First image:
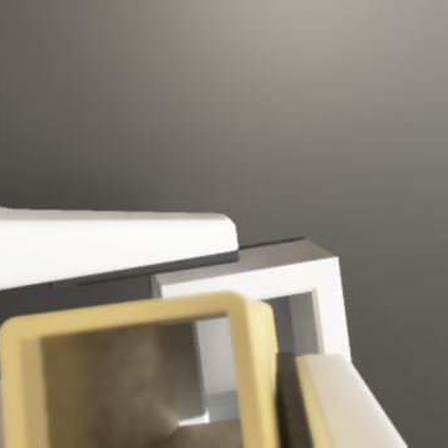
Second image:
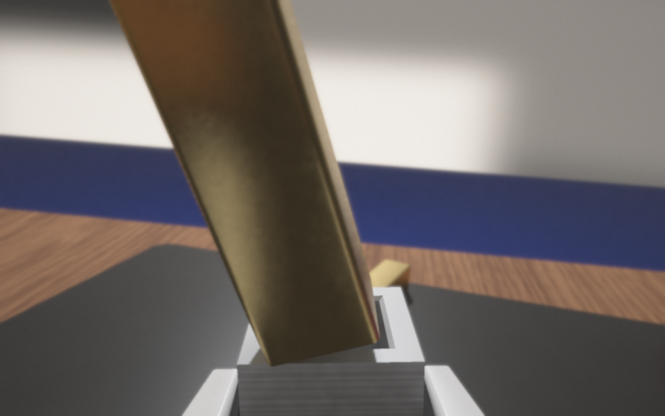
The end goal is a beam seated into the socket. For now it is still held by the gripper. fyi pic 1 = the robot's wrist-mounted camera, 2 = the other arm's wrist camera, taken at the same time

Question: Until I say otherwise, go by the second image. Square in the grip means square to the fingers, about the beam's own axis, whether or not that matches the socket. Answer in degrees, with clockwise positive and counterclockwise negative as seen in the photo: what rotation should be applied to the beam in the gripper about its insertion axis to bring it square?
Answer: +5°
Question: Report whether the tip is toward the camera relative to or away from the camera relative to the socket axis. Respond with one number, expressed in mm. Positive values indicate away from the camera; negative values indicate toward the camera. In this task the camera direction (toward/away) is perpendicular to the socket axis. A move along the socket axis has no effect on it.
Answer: -8.1
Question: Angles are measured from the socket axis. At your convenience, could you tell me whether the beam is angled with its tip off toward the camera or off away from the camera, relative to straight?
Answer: Away
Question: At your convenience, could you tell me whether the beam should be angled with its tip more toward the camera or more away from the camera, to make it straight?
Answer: Toward
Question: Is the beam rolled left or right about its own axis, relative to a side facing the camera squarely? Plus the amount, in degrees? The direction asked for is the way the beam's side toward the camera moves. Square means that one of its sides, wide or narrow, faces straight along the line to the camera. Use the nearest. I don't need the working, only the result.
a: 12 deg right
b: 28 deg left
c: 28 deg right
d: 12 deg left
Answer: d
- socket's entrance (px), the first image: (262, 361)
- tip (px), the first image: (221, 368)
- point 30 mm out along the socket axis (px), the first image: (306, 416)
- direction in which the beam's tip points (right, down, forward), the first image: [0.08, 0.24, 0.97]
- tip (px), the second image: (322, 317)
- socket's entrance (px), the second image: (330, 320)
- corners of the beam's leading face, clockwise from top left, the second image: (274, 297), (370, 274), (380, 342), (266, 368)
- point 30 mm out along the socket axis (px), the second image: (328, 173)
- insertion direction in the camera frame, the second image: [0.01, 0.97, 0.26]
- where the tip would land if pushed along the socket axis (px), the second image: (322, 340)
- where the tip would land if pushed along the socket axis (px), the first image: (217, 361)
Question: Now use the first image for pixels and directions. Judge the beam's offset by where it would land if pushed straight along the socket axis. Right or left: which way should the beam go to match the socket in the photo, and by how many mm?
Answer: Right, 8.2 mm
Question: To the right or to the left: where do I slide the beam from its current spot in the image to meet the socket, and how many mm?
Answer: To the right, 8.2 mm
